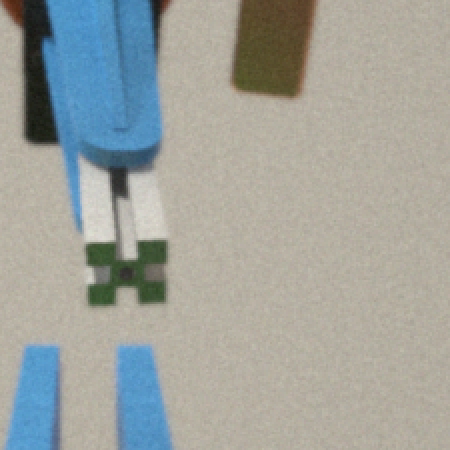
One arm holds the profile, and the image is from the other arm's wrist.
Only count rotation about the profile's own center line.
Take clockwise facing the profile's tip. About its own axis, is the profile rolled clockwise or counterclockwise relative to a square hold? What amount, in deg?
Counterclockwise, 4°
